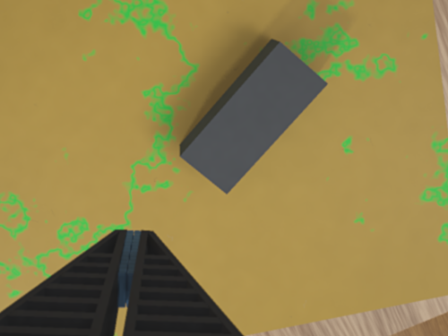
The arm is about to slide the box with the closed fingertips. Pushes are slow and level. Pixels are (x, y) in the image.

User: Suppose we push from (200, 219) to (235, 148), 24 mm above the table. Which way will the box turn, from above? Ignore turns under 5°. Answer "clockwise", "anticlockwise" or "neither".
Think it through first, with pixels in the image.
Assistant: In the image, it goes mostly up.
The center of mass is at (249, 116).
The push's line passes through the center of mass.
Pushing up, through the center of mass, slides it with almost no turn.
Answer: neither
